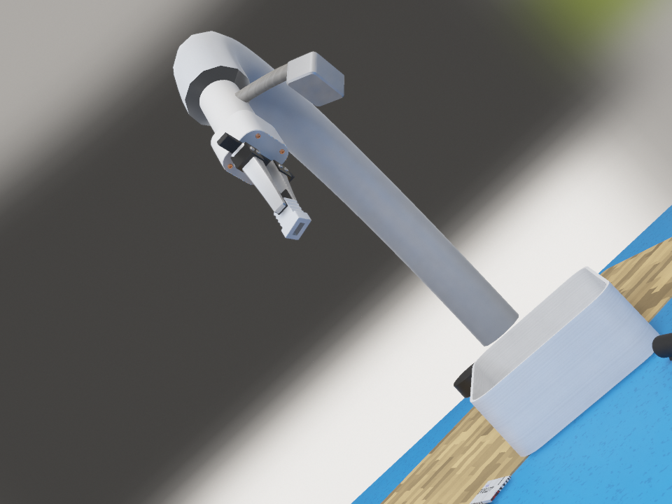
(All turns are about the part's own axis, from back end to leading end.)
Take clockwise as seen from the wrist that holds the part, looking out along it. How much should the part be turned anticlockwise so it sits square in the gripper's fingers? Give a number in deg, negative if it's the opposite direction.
15

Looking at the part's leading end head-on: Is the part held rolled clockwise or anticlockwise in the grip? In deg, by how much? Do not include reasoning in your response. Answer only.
Anticlockwise, 15°

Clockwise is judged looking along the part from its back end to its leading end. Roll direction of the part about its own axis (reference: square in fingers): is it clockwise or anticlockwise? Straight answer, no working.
Clockwise

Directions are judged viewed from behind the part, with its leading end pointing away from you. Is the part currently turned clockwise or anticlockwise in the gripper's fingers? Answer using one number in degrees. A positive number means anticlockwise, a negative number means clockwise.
-15
